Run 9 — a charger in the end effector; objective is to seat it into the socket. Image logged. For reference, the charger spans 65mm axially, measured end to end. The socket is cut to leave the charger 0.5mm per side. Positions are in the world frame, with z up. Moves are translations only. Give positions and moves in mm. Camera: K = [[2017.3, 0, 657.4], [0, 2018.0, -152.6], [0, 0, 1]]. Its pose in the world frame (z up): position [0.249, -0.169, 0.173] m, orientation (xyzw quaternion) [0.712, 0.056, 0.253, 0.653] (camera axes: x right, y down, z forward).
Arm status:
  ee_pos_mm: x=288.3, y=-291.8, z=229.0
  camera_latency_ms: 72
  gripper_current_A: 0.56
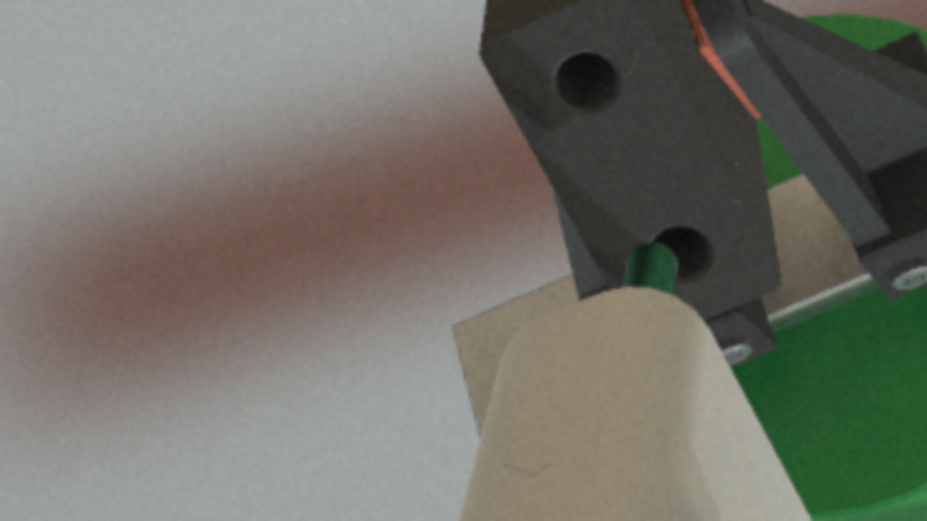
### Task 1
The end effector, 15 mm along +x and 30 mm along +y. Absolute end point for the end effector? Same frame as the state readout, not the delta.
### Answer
x=303.3, y=-261.8, z=229.0
